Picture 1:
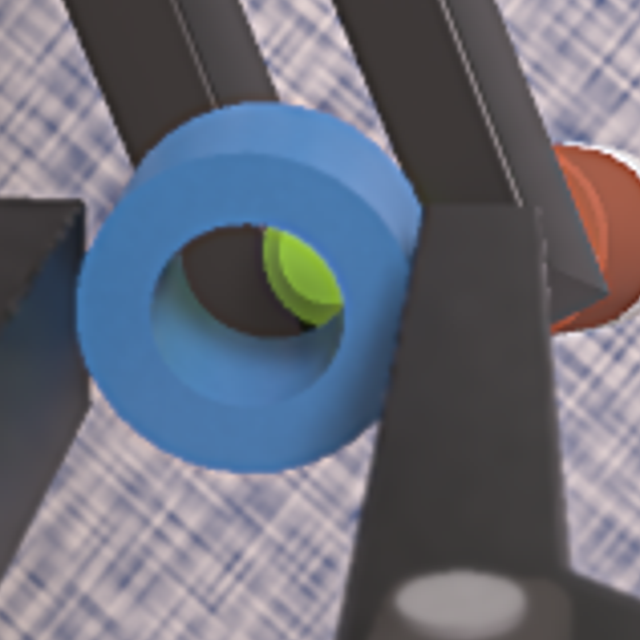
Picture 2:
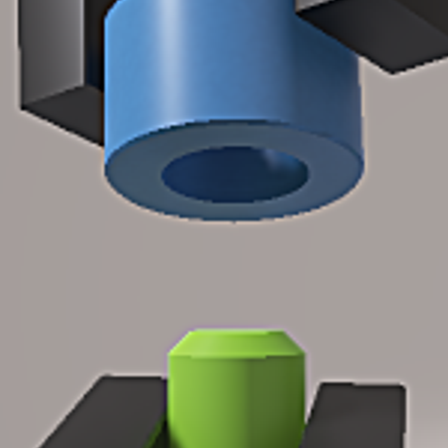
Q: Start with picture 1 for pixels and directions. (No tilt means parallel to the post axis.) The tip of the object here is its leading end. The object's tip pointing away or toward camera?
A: away

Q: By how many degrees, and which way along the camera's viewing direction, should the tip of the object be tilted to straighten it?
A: 12° toward the camera

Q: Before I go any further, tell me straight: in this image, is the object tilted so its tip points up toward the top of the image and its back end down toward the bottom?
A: Yes

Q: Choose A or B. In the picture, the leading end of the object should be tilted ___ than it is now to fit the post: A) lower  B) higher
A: A

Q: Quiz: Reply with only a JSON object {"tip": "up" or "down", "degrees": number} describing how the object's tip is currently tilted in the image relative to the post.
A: {"tip": "up", "degrees": 17}
